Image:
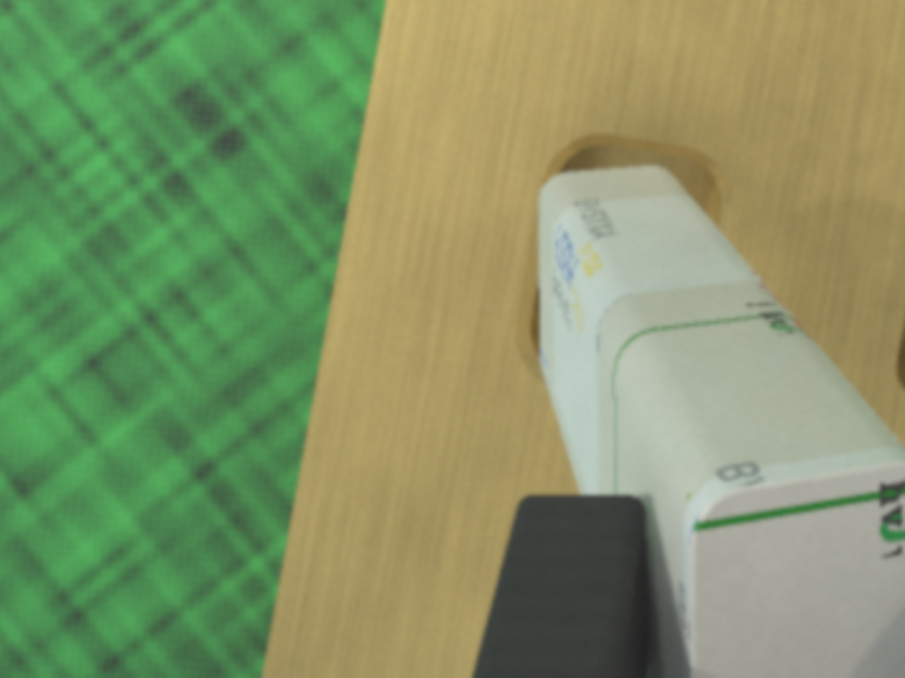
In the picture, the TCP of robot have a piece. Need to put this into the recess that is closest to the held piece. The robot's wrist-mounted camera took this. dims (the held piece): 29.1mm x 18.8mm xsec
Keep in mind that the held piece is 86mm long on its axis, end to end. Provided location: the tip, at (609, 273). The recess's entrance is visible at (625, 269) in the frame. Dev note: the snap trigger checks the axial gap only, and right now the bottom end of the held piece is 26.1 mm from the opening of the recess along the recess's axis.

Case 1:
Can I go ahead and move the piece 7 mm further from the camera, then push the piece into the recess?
Not yet. Swing the piece's rear end 15° to the left, pivoting on its tip. Roll it 11° clockwise, as seen from its rear end. Then make that move, and guide it straight in.
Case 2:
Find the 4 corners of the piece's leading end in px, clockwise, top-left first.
(538, 174), (676, 163), (677, 368), (540, 386)
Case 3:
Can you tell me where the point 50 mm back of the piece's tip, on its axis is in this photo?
(697, 442)
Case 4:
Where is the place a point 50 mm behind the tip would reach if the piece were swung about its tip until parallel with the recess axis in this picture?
(567, 425)
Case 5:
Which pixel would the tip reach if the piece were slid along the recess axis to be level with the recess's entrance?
(622, 224)
